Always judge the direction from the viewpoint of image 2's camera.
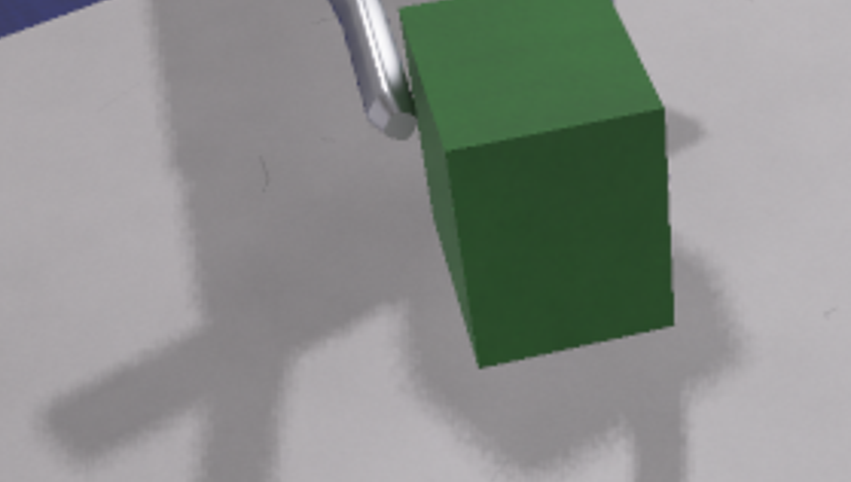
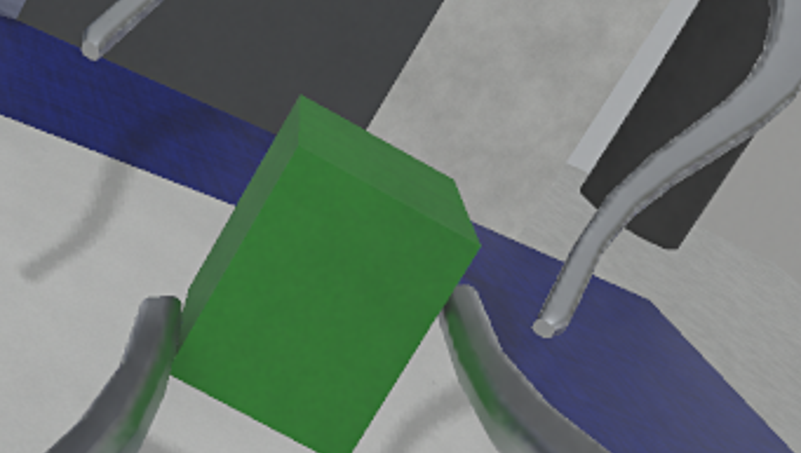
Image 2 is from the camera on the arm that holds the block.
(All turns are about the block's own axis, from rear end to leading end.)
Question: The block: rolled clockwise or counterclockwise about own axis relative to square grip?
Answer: clockwise
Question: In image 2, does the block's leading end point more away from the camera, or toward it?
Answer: away
